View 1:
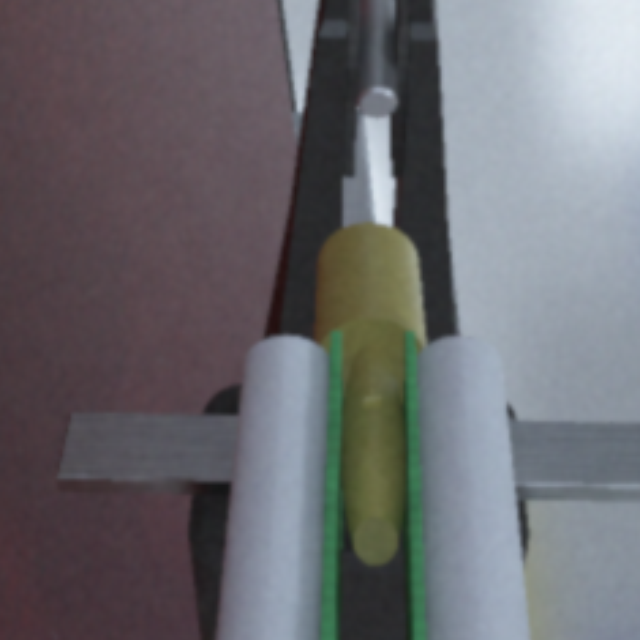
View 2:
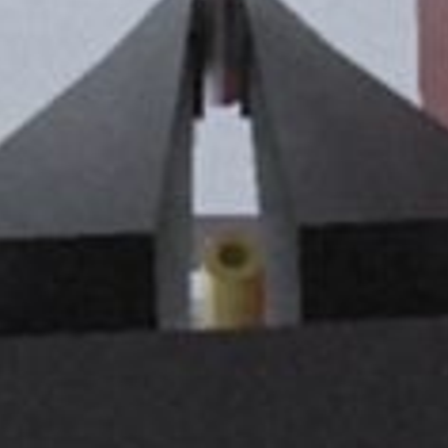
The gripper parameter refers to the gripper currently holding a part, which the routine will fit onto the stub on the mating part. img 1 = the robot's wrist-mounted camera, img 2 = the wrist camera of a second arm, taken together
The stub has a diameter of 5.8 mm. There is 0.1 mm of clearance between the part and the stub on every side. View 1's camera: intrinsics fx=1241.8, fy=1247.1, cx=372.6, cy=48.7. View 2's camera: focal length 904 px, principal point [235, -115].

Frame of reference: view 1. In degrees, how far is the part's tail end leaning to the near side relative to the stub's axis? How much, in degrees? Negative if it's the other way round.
14.7
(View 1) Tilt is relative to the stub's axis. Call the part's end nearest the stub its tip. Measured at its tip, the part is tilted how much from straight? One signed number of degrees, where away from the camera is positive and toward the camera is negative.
+14.7°
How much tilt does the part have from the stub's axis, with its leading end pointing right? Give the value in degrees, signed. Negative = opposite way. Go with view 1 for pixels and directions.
-1.1
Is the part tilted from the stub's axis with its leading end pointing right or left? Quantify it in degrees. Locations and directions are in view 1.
Left, 1.1°
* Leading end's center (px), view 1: [367, 264]
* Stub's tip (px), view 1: [376, 105]
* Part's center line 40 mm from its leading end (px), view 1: [374, 499]
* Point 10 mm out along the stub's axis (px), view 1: [376, 152]
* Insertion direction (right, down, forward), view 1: [0.00, -0.60, 0.80]
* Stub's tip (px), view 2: [221, 103]
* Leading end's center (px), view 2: [233, 255]
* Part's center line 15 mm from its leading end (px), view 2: [234, 310]
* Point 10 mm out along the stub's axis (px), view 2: [223, 154]
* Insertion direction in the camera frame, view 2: [-0.03, -0.98, -0.19]
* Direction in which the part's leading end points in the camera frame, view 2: [-0.01, -0.90, -0.44]
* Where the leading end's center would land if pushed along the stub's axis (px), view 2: [228, 103]
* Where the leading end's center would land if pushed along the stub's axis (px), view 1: [368, 104]
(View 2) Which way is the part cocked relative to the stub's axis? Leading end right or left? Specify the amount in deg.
Right, 0.7°
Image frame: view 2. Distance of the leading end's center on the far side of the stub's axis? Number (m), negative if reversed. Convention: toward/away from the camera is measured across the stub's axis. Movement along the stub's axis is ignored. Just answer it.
0.0000
